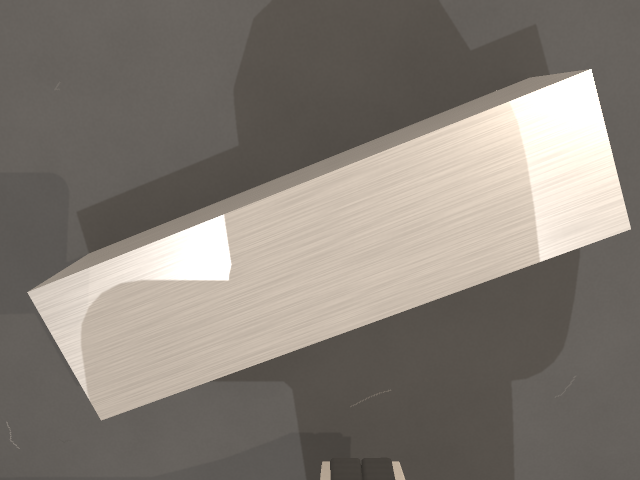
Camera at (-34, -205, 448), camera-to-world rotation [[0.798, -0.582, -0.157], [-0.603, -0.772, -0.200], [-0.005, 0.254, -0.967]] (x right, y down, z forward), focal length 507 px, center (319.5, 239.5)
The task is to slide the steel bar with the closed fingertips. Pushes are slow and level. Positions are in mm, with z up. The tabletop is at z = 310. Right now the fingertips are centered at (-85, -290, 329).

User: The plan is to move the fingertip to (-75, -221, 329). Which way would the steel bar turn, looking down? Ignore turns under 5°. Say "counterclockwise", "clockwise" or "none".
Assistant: clockwise

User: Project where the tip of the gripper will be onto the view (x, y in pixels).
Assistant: (227, 265)

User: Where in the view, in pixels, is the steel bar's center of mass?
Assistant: (323, 242)

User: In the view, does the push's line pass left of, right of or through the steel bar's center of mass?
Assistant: Left of it
